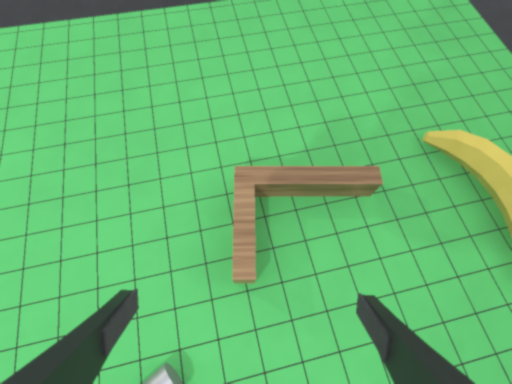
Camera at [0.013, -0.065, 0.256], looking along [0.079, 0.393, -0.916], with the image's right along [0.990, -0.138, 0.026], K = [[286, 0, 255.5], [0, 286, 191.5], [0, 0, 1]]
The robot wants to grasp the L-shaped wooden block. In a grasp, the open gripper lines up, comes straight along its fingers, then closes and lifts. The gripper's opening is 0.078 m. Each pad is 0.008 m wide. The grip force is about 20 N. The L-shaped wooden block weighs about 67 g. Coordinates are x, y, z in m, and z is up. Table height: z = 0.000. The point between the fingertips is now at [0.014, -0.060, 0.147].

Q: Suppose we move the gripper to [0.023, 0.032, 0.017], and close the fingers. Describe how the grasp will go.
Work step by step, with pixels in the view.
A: Open fingertips: [201, 198] and [287, 200]
Their height above the table: 0.017 m
Way in: clear.
The fingers overlap it by 0.018 m from their tips.
Width at the pads: 0.018 m
Once gripped, the pads press on it head-on.
Weight: about 67 g
Center of mass: [283, 200]
The pads can hold that.
Answer: It's held firmly, and lifts cleanly.
